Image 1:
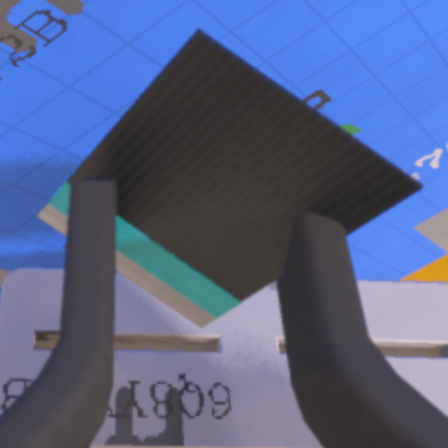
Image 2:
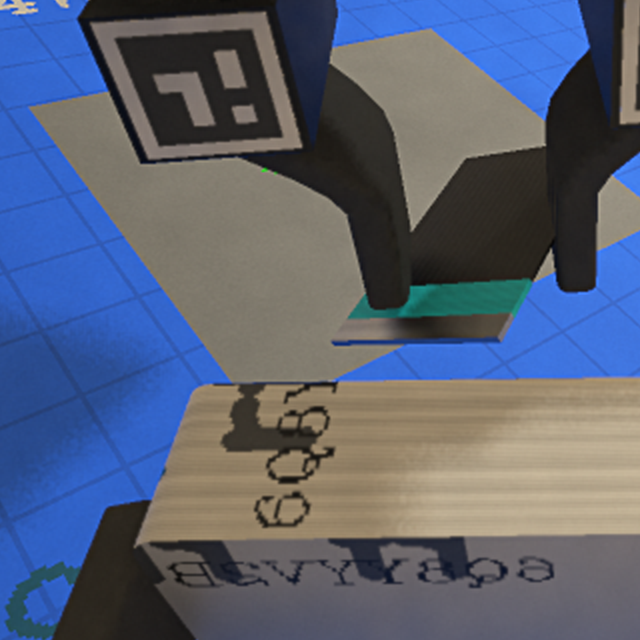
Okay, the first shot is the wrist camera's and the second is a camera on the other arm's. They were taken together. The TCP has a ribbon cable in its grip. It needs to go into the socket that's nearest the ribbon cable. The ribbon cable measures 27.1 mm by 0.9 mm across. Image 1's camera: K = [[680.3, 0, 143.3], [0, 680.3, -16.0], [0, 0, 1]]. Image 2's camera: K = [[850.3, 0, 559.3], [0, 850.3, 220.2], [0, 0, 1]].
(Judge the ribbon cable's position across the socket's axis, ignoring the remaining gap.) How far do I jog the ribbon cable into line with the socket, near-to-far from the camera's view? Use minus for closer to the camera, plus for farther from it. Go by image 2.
-4.1 mm

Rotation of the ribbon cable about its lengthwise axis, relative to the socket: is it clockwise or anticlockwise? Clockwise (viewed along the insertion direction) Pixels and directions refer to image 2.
clockwise

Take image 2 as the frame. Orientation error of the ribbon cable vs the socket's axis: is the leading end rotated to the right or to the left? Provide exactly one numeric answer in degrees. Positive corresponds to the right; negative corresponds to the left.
-20.6

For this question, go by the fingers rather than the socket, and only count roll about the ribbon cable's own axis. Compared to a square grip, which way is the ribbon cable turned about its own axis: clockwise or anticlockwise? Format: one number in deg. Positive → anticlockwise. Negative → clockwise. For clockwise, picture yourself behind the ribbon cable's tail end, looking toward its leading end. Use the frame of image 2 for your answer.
-23.0
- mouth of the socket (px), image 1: x=128, y=342
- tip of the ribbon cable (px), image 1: x=120, y=269
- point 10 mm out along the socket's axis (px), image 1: x=135, y=319
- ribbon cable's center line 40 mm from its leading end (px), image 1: x=298, y=119
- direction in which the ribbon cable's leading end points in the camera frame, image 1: [-0.46, 0.63, 0.62]
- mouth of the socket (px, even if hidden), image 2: x=412, y=456
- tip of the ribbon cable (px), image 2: x=410, y=341
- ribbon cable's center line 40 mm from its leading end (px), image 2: x=529, y=156
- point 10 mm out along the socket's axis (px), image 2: x=423, y=379
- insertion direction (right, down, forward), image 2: [0.01, 0.68, -0.73]
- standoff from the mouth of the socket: 18.4 mm
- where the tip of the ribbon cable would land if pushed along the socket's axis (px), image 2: x=390, y=474
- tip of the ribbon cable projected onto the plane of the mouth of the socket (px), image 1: x=109, y=317

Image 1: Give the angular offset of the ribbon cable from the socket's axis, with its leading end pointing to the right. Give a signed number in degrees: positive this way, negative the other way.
-19.9

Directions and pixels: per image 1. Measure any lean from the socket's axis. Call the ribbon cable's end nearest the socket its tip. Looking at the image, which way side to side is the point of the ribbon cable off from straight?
Left
